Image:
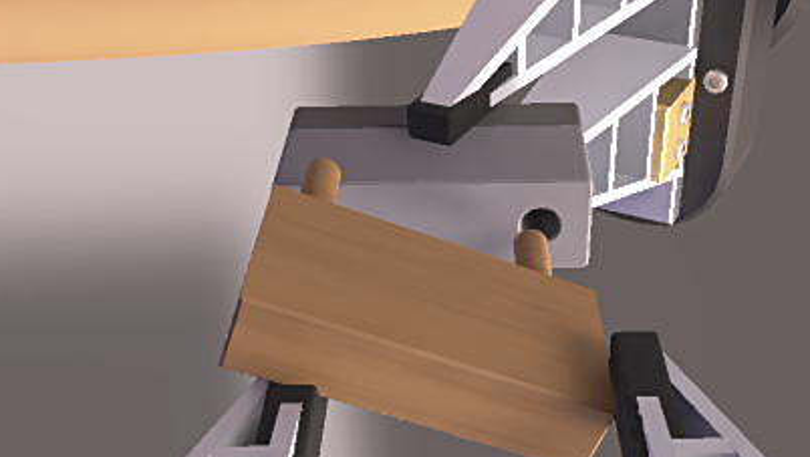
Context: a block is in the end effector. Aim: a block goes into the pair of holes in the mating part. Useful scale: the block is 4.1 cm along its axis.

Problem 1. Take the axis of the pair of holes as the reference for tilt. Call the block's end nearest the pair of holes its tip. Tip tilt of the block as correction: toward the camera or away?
As correction, the tip should be tilted 2° toward the camera.
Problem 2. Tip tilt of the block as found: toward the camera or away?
As found, the tip is tilted 2° away from the camera.
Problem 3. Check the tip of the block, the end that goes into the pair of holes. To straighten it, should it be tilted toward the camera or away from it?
Toward the camera
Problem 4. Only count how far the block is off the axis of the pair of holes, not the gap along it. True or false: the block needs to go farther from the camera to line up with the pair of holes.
True
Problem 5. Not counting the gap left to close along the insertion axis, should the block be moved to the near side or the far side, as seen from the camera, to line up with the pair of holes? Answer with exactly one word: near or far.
far
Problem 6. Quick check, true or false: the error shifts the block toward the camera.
True
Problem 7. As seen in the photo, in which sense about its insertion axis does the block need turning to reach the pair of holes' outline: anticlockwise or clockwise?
anticlockwise
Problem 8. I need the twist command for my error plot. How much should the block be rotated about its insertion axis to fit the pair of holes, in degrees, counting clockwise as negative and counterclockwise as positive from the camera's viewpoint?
22°
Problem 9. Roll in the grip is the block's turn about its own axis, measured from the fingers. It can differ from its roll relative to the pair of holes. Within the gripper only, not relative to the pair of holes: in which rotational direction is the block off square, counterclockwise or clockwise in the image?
Clockwise
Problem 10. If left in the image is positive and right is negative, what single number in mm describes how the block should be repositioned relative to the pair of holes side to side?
-0.8 mm
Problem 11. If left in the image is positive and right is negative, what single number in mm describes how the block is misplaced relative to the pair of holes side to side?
+0.8 mm
